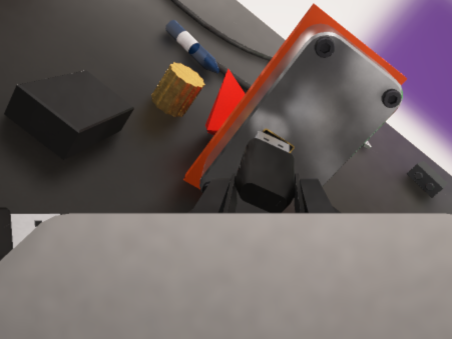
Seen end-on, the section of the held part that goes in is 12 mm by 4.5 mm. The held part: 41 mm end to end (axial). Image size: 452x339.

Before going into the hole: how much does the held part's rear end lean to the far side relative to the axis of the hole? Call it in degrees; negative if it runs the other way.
-10
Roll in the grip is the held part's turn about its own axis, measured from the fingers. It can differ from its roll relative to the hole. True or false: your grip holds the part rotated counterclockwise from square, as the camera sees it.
False
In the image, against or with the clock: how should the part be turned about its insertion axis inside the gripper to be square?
against the clock
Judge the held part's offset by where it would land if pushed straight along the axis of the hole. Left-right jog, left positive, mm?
-1.6 mm
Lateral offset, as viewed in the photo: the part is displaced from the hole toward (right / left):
Left
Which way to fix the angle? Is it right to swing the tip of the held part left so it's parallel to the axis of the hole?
yes
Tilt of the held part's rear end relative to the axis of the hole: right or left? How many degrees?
3 degrees left
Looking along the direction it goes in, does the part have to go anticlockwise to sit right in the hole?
No
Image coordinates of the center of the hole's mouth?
(275, 143)
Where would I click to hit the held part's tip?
(271, 142)
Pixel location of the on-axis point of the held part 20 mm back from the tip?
(268, 164)
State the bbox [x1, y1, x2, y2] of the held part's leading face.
[253, 130, 289, 155]
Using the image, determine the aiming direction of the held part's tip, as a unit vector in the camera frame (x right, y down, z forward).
[0.05, -0.30, 0.95]
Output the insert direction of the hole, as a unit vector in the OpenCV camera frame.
[-0.01, -0.45, 0.89]
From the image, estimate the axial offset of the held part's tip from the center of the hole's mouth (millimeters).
1.8
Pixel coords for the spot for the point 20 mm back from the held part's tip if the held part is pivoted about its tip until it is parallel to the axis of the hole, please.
(272, 174)
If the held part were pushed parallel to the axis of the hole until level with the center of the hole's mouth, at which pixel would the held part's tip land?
(271, 140)
